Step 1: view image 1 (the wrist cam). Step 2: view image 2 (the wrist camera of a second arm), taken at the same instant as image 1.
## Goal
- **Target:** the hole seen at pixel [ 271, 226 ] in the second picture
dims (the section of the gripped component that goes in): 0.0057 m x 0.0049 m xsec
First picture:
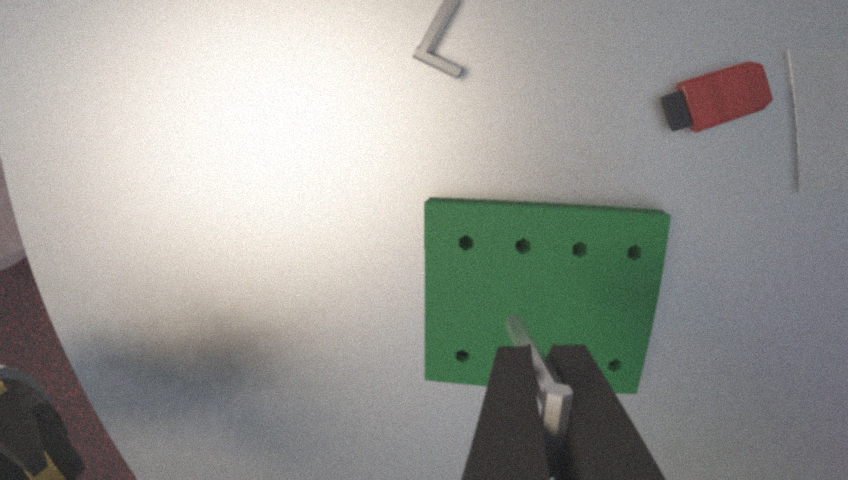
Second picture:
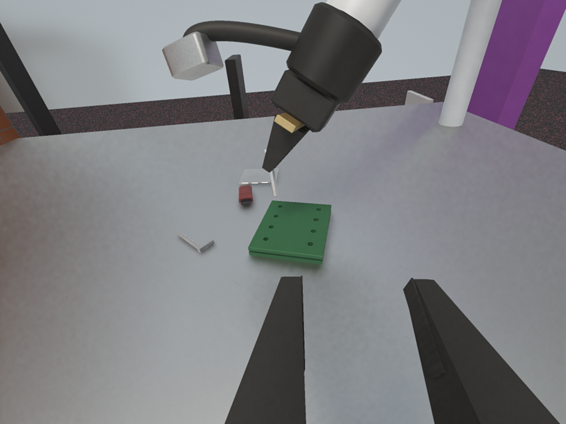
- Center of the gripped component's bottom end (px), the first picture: [513, 321]
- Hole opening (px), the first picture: [523, 246]
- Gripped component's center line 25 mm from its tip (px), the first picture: [531, 355]
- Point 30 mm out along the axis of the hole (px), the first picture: [523, 273]
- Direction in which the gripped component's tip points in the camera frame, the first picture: [0.02, -0.15, 0.99]
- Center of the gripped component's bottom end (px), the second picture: [275, 195]
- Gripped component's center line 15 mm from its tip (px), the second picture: [273, 182]
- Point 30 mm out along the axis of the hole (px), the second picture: [268, 205]
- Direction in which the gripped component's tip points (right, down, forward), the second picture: [0.14, 0.92, 0.37]
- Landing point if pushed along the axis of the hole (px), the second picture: [278, 228]
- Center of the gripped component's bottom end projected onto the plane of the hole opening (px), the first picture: [516, 270]

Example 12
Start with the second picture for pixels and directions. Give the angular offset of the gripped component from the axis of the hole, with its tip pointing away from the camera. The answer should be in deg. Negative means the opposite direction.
-13

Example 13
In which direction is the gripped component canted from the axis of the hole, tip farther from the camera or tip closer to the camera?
Closer

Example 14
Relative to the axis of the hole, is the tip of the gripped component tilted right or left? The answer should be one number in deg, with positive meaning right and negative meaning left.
3

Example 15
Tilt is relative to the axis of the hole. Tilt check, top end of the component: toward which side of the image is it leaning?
Left

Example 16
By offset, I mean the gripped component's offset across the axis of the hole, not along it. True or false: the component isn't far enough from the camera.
True

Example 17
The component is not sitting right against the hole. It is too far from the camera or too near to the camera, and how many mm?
Too near to the camera, by 5.2 mm.

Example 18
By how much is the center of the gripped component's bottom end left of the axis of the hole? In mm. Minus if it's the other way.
-8.8

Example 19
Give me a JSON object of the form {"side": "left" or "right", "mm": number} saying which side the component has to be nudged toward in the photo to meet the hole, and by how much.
{"side": "left", "mm": 8.8}

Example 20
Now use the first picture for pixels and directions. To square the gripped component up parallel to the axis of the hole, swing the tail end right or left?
Left
